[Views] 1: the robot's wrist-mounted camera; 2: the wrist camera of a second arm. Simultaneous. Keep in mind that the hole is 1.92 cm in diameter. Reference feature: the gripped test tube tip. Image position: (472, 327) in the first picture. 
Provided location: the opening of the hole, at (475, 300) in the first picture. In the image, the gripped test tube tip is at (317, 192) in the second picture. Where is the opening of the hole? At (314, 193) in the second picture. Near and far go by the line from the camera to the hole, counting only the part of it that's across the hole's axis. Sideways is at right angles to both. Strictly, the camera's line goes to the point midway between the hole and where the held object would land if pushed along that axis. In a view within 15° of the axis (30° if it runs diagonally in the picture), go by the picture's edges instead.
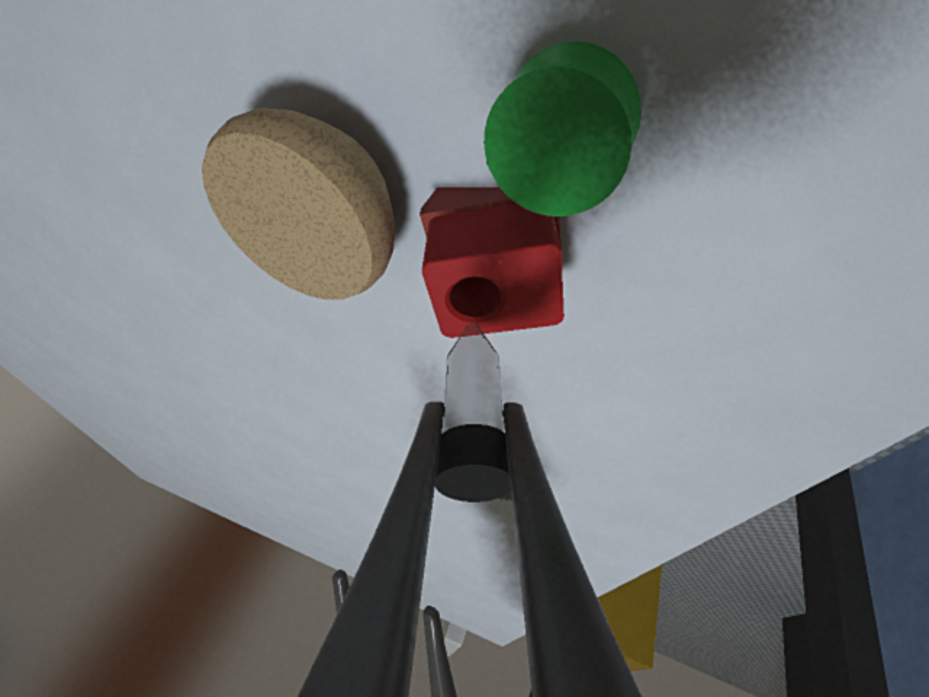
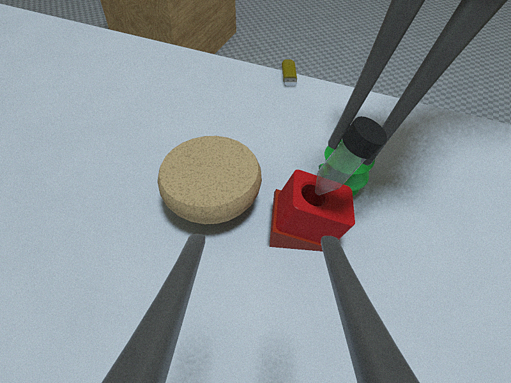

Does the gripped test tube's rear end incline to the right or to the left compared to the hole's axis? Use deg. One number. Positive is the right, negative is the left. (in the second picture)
1
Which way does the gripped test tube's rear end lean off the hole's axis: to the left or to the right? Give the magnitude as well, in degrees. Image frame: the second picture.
right, 1 deg
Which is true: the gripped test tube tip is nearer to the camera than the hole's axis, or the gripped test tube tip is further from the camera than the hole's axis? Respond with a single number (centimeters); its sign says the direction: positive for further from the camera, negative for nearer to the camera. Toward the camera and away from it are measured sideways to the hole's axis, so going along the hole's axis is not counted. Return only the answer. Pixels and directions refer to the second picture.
-0.6
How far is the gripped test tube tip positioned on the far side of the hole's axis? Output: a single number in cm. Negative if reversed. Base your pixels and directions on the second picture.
-0.6
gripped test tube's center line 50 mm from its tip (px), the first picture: (473, 447)
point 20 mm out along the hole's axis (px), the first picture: (474, 339)
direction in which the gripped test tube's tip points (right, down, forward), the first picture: [0.01, -0.72, 0.69]
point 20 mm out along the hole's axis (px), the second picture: (328, 176)
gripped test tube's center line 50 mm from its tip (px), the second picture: (359, 143)
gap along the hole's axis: 0.8 cm
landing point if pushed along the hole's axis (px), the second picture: (312, 199)
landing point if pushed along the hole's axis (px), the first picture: (472, 312)
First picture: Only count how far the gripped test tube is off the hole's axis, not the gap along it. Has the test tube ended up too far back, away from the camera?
Yes
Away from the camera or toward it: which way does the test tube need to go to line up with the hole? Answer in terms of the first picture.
toward
